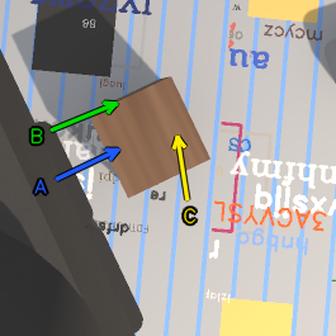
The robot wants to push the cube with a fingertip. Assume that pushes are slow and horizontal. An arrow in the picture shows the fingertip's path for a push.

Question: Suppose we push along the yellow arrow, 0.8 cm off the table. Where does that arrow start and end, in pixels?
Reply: From [187, 199] to [177, 137]

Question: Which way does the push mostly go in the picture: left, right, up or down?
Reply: up

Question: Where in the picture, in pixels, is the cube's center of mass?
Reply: [145, 133]

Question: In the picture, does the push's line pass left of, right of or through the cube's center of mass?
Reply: Right of it

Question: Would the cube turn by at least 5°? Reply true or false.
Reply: true
